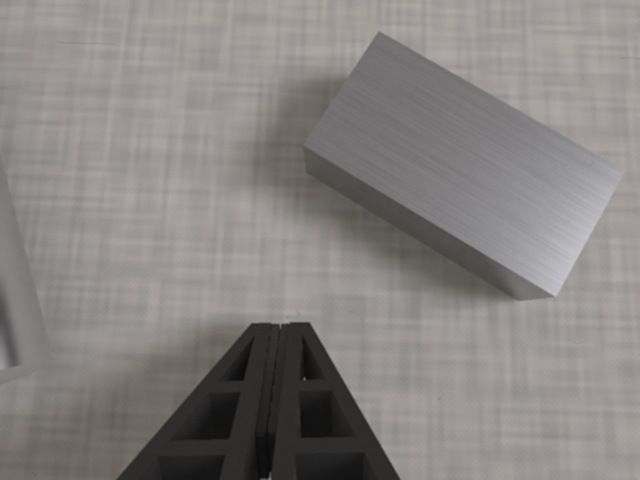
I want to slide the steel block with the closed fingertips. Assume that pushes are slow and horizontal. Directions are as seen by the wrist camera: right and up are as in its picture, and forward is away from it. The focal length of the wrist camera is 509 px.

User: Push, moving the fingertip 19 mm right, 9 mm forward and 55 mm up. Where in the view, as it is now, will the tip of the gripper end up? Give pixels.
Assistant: [359, 121]

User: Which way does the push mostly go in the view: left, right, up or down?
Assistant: up

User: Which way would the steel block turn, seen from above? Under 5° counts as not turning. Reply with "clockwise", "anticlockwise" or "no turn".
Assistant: clockwise
